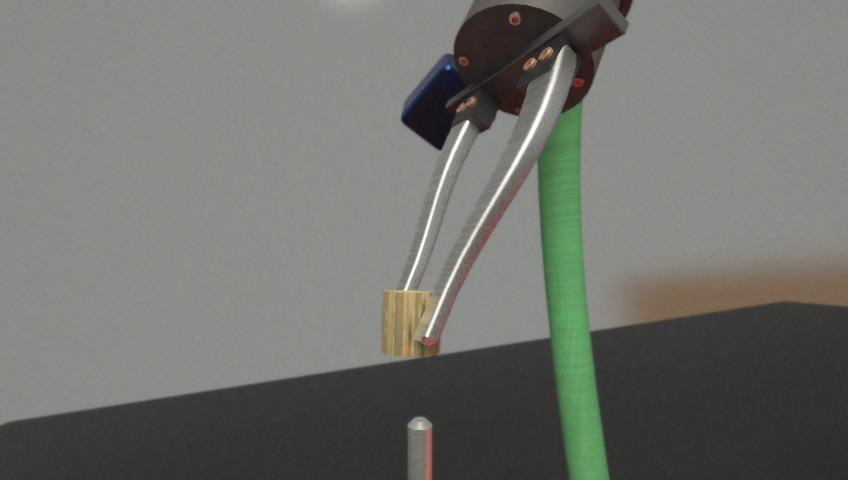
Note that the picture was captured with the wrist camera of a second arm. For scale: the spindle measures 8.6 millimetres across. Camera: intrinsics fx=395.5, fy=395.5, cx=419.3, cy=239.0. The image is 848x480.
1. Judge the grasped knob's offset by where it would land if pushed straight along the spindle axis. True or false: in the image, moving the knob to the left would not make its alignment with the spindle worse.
False
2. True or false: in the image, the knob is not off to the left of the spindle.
False
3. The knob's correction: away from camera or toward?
Away from the camera.
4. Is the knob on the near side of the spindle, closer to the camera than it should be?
Yes
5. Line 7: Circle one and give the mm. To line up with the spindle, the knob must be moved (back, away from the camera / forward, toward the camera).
Back, away from the camera, 2.3 mm
